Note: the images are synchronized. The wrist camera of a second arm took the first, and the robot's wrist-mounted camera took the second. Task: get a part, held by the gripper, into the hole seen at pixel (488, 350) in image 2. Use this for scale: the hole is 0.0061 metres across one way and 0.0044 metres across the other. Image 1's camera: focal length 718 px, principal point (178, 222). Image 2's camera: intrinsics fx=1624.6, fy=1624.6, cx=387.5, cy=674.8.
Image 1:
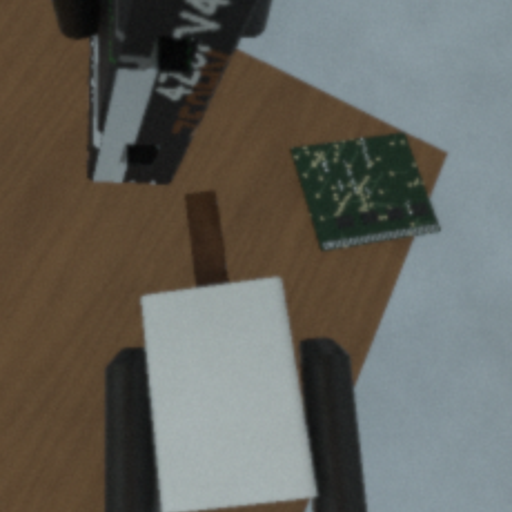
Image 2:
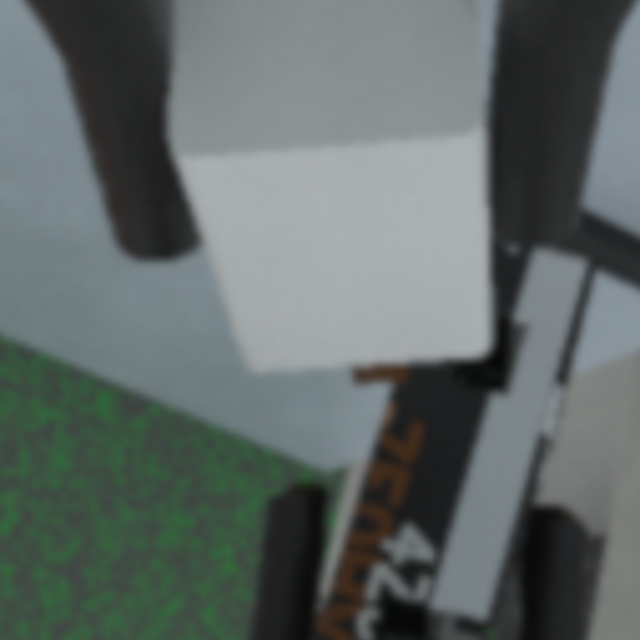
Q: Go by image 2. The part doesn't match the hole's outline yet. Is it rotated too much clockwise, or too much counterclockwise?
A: It's rotated too much counterclockwise.
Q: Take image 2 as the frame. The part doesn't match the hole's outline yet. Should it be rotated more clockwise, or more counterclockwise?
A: It should be rotated more clockwise.
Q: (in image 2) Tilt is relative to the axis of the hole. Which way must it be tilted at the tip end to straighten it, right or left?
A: left
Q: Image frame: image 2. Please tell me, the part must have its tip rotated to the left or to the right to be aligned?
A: To the left.
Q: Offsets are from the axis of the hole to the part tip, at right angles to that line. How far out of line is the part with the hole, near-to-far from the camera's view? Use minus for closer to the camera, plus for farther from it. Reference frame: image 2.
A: -5.0 mm
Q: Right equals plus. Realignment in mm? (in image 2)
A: 7.7 mm
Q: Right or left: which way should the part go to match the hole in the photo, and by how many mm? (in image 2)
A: Right, 7.7 mm
